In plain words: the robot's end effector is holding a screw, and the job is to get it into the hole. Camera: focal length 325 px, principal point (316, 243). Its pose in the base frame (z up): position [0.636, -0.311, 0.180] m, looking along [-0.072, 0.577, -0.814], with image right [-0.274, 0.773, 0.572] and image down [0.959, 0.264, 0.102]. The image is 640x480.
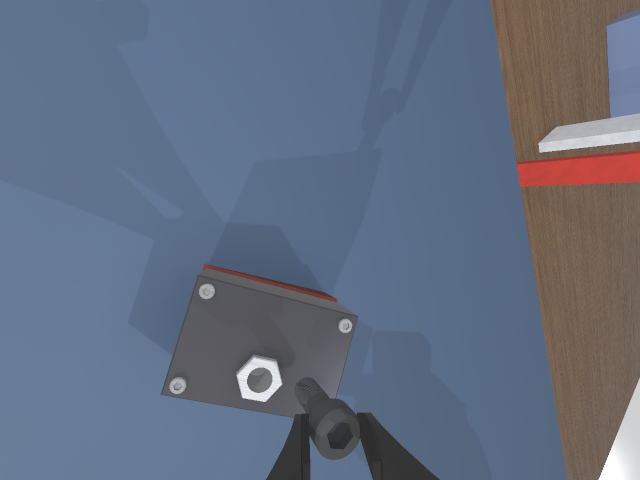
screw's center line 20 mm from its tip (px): (323, 412)
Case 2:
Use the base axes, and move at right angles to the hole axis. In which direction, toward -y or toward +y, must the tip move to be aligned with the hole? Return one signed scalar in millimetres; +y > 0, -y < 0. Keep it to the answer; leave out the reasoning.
-16
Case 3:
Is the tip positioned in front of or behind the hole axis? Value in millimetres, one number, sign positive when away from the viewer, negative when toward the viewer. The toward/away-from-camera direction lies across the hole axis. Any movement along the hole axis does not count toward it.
7
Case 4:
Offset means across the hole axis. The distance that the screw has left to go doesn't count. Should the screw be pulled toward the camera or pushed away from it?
pulled
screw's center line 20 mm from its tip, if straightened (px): (317, 413)
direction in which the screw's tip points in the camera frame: [-0.33, 0.01, 0.94]
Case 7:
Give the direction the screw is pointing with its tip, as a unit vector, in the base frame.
[0.03, 0.29, -0.96]
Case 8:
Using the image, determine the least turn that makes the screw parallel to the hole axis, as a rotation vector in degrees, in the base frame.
[6, 2, 1]
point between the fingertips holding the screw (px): (332, 420)
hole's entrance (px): (259, 380)
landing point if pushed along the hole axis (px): (301, 380)
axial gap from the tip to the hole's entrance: 8 mm
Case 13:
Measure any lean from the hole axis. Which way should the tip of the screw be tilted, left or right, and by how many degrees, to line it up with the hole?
Right, 6 degrees
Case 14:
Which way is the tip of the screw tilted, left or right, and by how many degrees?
Left, 6 degrees
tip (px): (305, 388)
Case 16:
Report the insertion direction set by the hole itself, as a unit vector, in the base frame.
[0.00, 0.38, -0.92]
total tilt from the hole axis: 6°
